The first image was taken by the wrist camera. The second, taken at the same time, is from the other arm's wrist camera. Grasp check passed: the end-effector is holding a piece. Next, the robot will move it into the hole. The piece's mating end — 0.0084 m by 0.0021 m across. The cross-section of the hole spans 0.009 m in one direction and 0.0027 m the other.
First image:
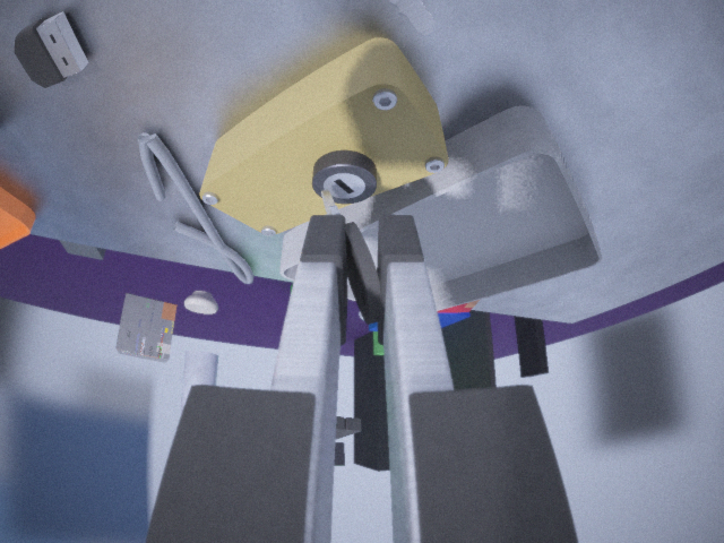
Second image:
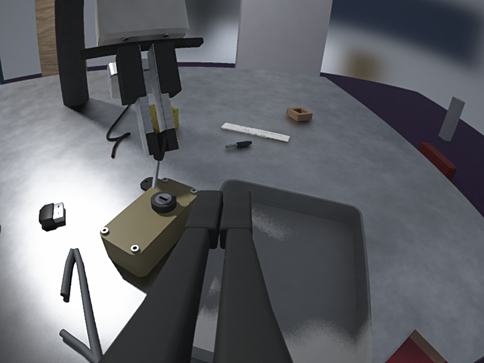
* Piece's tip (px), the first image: (324, 193)
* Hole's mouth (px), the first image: (344, 186)
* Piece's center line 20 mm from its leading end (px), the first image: (341, 232)
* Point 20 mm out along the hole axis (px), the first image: (342, 236)
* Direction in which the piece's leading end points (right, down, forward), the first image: [-0.31, -0.70, 0.64]
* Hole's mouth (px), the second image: (163, 198)
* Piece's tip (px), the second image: (153, 188)
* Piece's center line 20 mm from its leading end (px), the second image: (156, 165)
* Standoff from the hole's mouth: 8.1 mm
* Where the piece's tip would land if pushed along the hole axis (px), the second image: (154, 195)
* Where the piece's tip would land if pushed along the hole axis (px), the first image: (326, 173)

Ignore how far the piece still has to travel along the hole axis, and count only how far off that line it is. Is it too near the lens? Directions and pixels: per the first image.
Yes

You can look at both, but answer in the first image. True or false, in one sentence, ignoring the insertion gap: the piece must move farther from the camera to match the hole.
True, it must move farther from the camera.

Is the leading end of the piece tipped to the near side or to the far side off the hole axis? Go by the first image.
Far side

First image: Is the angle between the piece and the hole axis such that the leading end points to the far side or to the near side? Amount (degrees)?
20.4° to the far side

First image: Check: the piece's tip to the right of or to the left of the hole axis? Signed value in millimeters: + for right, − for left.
-6.3

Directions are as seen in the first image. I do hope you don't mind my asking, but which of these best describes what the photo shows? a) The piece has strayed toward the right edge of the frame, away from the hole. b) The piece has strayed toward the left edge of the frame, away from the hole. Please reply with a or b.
b

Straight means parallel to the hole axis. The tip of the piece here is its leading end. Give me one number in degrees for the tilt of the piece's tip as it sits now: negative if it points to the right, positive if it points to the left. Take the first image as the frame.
+16.3°

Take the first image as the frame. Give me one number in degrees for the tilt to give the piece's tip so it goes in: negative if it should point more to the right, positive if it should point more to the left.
-16.3°

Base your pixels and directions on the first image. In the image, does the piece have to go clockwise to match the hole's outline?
No.

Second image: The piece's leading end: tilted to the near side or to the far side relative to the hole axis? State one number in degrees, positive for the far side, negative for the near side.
-22.3

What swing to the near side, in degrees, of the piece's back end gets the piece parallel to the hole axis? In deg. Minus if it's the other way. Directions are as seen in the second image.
22.3

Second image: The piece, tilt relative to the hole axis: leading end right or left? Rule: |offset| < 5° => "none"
Left
